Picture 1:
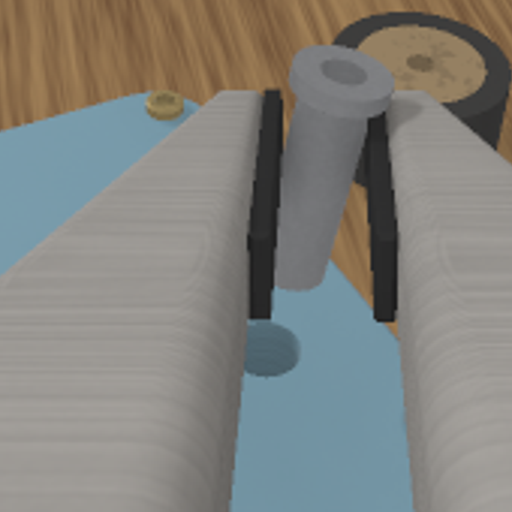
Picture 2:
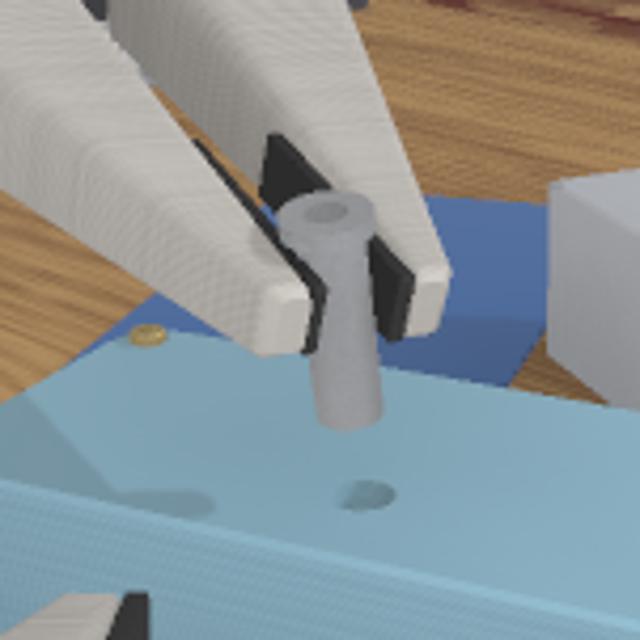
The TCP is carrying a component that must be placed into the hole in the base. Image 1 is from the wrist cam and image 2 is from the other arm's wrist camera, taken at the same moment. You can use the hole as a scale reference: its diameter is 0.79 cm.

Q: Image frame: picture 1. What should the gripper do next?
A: Tilt the component's back end 8° to the left and 6° nearer to the camera, pivoting on its leading end. Move the component 1.7 mm to the left and 1.4 mm nearer to the camera. Then slide it straight in.
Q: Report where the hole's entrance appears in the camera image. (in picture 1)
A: [265, 349]
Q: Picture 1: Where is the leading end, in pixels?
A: [289, 267]
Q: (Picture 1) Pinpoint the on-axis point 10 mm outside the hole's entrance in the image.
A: [271, 284]
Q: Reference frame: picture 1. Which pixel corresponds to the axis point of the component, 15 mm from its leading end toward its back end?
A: [321, 152]
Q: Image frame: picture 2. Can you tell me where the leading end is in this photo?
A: [350, 412]
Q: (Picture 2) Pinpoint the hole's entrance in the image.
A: [361, 495]
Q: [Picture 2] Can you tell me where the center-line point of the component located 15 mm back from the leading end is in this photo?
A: [335, 294]
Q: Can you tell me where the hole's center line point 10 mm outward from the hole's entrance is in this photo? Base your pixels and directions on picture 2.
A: [358, 415]
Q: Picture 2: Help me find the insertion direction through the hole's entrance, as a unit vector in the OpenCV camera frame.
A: [0.01, 0.88, 0.47]
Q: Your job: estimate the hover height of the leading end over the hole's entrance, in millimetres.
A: 11.4
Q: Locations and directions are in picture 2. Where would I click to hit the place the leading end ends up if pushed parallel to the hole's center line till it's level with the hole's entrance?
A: [353, 503]
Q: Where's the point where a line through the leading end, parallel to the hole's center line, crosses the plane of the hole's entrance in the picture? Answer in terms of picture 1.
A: [281, 341]
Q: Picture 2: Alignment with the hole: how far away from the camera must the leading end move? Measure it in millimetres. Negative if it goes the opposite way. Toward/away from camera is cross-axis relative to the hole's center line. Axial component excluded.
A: 2.0
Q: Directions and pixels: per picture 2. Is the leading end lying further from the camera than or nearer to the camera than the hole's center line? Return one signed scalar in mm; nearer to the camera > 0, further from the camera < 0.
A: 2.0
